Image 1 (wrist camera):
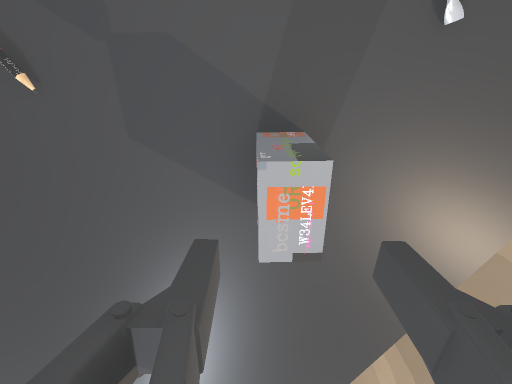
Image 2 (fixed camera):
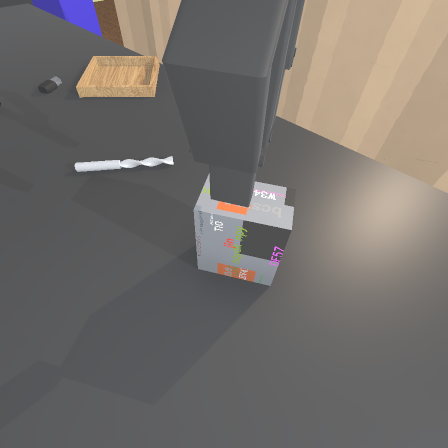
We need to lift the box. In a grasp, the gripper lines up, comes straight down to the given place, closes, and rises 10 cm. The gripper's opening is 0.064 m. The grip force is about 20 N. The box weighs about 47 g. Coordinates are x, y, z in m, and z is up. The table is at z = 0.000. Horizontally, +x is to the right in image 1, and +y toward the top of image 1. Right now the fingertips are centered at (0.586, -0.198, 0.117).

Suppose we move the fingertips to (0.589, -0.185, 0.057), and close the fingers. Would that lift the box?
Yes.

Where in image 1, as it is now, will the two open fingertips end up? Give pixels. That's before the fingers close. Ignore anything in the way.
(235, 175) and (341, 177)

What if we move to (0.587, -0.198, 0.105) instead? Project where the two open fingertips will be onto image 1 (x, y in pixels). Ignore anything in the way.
(224, 240) and (366, 242)

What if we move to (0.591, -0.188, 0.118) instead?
(230, 239) and (394, 241)

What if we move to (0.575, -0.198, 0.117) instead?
(192, 258) and (350, 260)

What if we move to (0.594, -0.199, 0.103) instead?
(241, 240) and (379, 242)

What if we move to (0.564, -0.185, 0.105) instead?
(170, 215) and (319, 216)

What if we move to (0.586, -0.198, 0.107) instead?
(222, 243) and (366, 245)

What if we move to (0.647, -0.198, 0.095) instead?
(350, 228) and (480, 229)

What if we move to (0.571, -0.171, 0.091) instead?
(189, 173) and (329, 175)
